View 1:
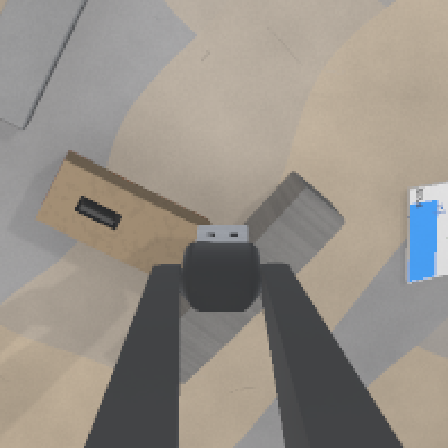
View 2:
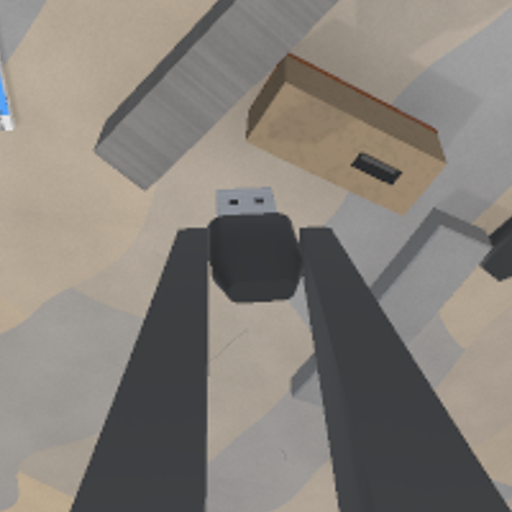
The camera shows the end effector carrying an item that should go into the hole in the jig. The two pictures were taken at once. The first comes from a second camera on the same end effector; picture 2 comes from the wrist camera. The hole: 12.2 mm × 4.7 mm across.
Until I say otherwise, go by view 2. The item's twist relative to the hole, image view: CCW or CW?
CCW
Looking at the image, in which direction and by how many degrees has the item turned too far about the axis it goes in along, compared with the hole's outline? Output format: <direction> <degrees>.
counterclockwise 28.3
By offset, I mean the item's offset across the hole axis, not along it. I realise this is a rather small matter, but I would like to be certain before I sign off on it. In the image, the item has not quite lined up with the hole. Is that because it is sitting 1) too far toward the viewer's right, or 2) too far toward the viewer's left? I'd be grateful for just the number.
2
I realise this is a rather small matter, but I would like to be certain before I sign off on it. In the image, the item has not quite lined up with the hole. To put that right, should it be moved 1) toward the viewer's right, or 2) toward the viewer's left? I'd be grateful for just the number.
1
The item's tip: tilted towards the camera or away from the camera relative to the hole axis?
away
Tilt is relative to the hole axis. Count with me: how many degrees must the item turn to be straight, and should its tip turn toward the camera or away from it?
5.4 degrees, toward the camera.
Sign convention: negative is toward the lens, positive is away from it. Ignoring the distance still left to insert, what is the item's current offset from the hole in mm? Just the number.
-5
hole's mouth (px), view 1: (98, 213)
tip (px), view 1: (222, 233)
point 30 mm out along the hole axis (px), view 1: (92, 251)
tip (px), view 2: (243, 196)
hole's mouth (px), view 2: (376, 169)
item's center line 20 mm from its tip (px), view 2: (254, 250)
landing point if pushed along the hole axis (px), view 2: (246, 159)
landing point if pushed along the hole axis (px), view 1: (214, 216)
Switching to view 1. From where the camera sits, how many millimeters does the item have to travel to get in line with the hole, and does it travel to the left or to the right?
30 mm, to the left
